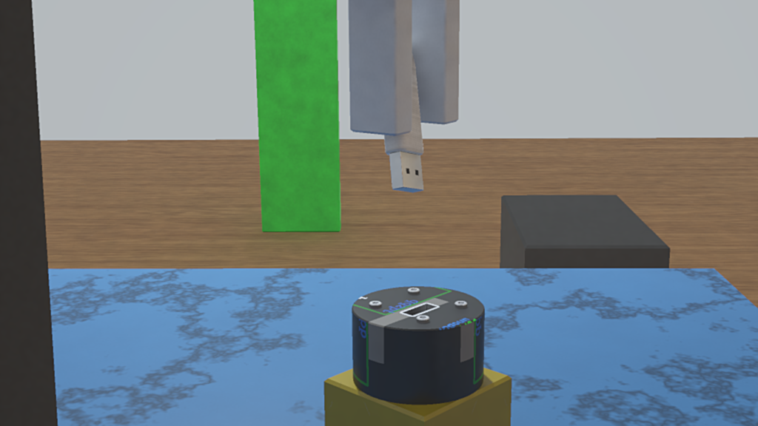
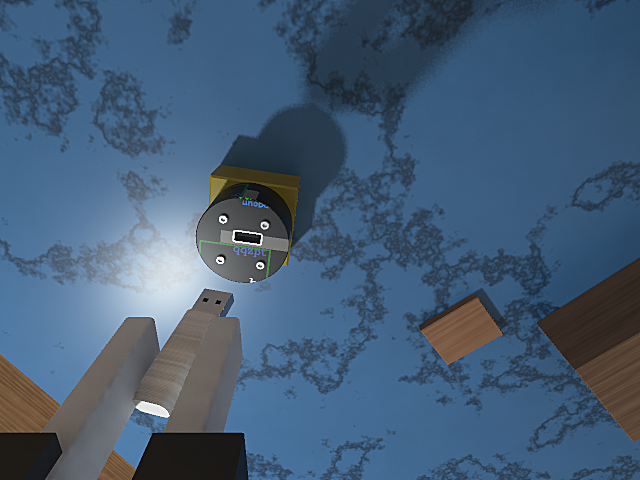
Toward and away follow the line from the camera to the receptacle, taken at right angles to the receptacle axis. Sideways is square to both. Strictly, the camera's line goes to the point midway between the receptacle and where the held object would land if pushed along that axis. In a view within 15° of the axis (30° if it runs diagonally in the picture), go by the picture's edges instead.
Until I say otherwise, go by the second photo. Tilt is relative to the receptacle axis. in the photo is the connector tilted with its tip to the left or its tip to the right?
right
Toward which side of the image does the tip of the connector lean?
Right
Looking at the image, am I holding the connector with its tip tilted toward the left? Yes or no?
No
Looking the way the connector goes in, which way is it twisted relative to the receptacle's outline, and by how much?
Counterclockwise, 9°
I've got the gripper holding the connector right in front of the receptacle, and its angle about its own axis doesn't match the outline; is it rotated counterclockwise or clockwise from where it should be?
It's rotated 9° counterclockwise from where it should be.
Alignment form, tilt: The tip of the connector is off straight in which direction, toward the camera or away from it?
The tip is off straight by 21° toward the camera.
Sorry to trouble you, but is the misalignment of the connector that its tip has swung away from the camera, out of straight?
No
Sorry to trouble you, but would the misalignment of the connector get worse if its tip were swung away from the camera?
No
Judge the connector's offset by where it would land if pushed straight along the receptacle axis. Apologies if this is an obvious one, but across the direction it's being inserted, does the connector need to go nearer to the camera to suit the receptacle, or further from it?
nearer
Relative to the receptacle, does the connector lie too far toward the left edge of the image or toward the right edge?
It lies too far toward the left edge.
